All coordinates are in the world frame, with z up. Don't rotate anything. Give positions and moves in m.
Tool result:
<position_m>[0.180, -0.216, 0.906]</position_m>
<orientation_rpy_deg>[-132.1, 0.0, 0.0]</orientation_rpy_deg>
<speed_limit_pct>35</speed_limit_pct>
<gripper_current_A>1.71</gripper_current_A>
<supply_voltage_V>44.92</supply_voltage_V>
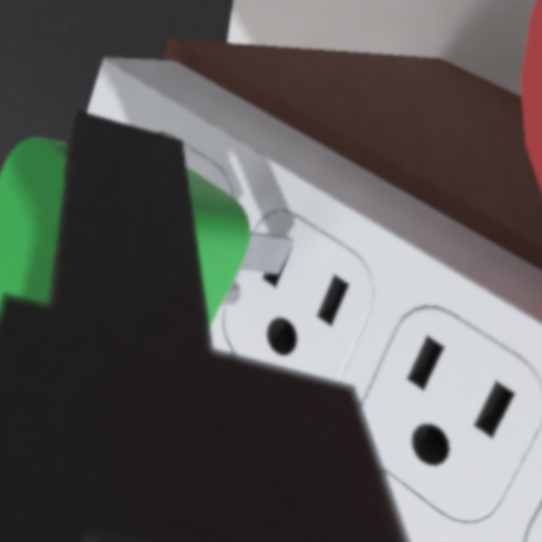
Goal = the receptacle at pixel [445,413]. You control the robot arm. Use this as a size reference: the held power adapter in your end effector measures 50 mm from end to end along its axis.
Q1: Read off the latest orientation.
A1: [-132.1, 0.0, 0.0]
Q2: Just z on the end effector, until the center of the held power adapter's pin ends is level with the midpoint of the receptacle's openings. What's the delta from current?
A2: [0.000, 0.000, -0.003]
